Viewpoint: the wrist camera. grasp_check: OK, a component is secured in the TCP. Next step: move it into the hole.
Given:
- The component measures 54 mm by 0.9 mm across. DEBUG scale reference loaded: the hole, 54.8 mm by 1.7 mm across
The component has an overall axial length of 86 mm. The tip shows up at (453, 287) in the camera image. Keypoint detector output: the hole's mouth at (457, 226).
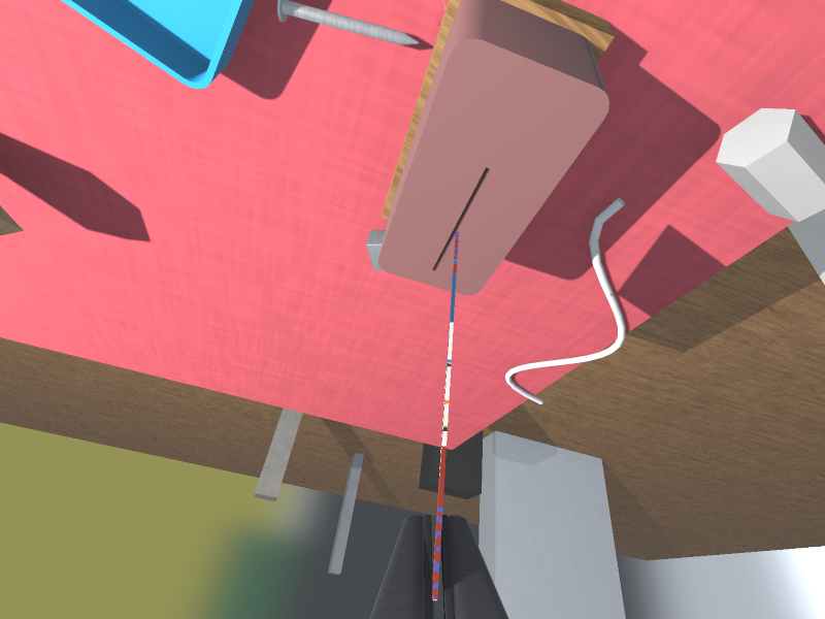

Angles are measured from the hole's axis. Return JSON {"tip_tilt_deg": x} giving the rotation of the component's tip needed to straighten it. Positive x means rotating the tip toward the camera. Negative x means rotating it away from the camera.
{"tip_tilt_deg": -4.4}
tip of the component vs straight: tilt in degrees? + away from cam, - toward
-4.4°
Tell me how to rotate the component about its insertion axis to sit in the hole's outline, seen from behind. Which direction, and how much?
Clockwise, 18.5 degrees
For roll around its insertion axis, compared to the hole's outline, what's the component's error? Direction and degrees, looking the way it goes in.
Counterclockwise 18.5°
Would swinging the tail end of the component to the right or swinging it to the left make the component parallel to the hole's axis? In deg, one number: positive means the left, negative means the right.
+1.2
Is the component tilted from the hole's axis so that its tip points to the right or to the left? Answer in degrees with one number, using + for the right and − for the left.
-1.2
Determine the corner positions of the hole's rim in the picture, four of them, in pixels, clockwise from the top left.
(485, 168), (489, 170), (436, 270), (432, 269)
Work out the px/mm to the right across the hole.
2.6
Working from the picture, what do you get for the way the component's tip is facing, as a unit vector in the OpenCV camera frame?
[0.10, -0.83, 0.54]
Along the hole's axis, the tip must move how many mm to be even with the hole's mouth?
30.6 mm
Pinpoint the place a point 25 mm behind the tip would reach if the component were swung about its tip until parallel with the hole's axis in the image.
(447, 349)
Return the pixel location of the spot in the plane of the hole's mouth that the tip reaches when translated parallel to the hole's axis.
(458, 226)
